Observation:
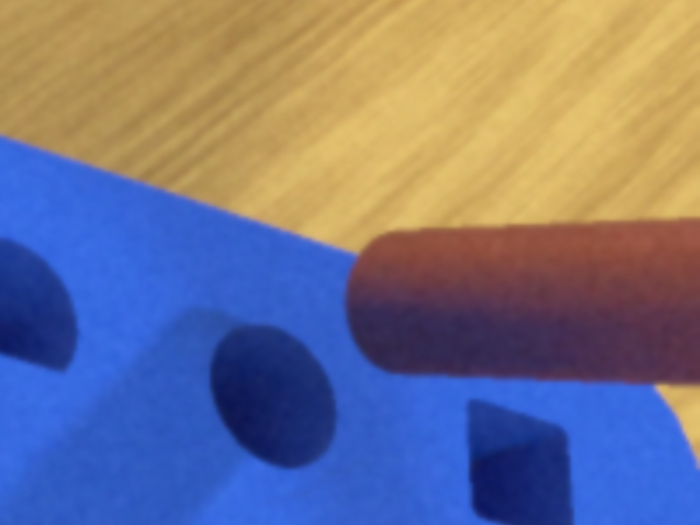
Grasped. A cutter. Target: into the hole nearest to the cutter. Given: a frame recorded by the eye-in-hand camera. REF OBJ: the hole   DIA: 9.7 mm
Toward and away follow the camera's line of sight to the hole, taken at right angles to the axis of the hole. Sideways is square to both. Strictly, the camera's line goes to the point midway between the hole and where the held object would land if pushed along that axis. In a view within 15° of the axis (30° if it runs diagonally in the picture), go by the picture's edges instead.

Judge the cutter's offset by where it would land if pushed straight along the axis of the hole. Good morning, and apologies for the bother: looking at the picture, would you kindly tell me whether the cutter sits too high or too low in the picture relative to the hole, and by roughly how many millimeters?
Too high, by 1.7 mm

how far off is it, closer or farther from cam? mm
farther, 3.7 mm

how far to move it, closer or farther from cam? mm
closer, 3.7 mm

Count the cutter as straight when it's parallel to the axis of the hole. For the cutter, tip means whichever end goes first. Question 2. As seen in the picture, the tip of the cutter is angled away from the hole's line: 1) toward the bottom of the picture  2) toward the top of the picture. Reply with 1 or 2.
2

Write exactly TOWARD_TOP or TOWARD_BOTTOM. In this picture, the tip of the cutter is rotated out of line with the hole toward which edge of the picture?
TOWARD_TOP

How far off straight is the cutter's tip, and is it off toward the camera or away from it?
8.0°, away from the camera

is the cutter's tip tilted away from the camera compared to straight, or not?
yes

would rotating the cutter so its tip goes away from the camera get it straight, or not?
no
